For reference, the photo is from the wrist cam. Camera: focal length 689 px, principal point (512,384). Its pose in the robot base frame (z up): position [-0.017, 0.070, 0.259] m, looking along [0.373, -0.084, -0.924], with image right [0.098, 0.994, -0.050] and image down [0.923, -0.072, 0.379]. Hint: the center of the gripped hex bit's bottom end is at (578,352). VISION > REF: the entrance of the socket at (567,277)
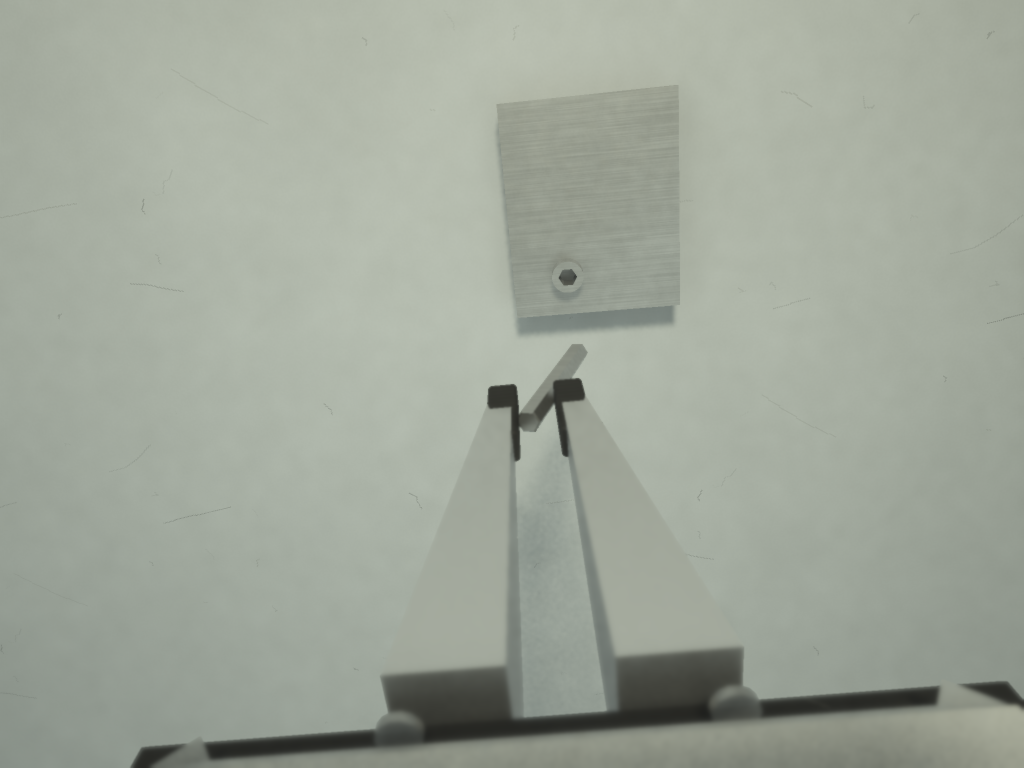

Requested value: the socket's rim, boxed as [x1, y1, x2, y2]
[559, 269, 576, 285]
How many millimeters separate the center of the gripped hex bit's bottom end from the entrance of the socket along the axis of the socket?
Hard to tell when looking along the axis: roughly 27 to 53 mm. A look from the side would help.
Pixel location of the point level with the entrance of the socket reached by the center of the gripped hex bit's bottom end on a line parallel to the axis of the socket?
(573,310)
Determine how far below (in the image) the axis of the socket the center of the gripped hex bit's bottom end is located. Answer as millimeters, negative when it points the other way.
12.1
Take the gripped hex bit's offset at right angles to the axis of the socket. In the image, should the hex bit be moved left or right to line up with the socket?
Left
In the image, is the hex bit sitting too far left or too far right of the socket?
Right
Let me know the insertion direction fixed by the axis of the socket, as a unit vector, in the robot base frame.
[0.00, 0.00, -1.00]
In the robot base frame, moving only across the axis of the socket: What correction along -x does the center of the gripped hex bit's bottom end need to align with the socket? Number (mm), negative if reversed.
12.3
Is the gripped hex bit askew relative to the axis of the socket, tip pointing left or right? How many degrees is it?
Right, 15 deg
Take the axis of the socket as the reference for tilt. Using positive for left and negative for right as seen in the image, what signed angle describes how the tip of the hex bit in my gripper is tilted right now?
-15°
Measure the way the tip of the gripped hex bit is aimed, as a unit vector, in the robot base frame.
[0.02, 0.26, -0.96]
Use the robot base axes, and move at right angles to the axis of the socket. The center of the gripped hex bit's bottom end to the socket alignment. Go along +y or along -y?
-y
